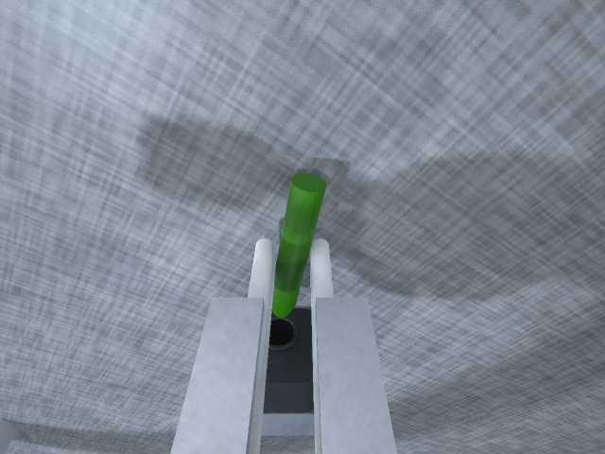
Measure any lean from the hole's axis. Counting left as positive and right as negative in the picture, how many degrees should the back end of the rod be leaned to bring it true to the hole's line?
10°
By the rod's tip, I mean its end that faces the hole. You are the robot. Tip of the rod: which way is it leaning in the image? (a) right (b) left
b
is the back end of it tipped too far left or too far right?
right
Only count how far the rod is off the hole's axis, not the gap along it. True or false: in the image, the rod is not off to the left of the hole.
True
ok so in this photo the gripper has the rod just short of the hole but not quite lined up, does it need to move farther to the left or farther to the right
farther to the left
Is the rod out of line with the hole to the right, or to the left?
right
